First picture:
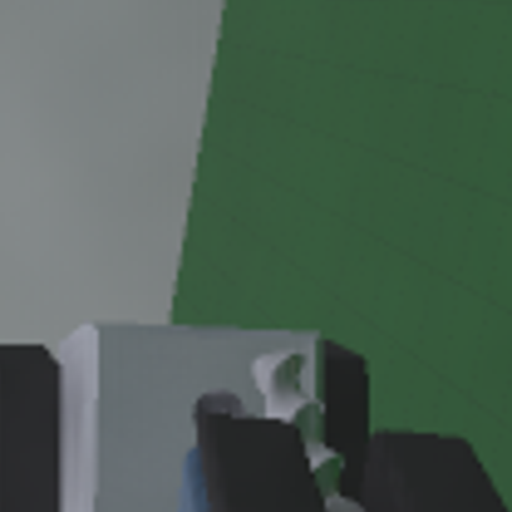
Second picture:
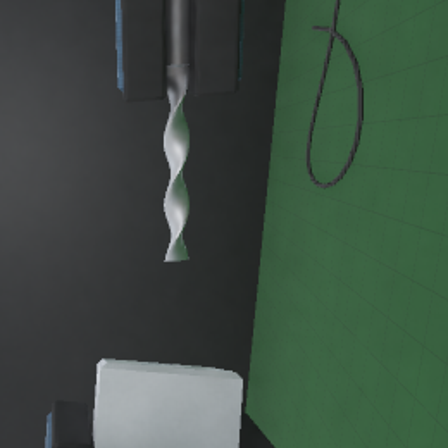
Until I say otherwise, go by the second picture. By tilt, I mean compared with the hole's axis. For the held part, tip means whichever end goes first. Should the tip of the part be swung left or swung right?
It should be swung left.
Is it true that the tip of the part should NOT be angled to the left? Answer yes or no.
no
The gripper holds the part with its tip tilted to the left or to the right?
The tip is tilted to the right.
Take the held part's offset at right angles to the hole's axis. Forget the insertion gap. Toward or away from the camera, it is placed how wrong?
Too far away from the camera
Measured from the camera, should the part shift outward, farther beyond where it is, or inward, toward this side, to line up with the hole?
Inward
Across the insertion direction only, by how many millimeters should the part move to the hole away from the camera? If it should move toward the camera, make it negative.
-2.7 mm
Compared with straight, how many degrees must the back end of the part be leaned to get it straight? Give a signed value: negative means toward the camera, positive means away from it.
+24°
